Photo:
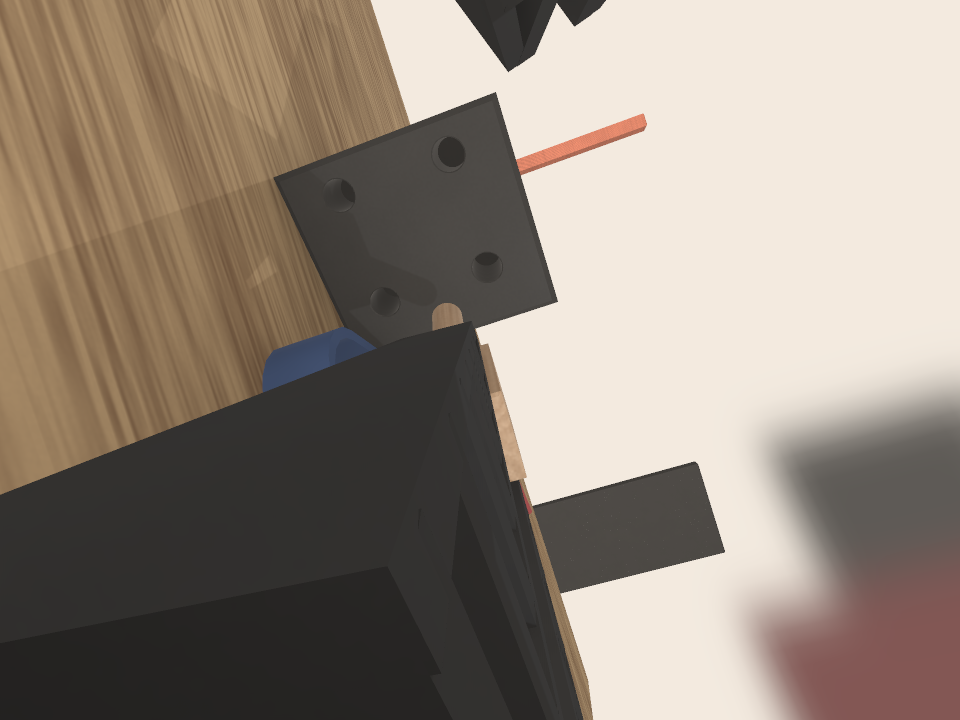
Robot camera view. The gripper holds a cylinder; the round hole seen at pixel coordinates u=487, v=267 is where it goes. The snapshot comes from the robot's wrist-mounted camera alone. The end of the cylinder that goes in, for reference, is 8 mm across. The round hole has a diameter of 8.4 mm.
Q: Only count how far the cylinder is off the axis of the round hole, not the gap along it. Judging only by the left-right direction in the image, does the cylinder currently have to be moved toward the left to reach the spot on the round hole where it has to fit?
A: No
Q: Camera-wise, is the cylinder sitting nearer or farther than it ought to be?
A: farther
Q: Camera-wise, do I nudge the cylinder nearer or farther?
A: nearer
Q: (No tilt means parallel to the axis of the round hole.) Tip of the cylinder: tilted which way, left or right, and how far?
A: 6° to the left
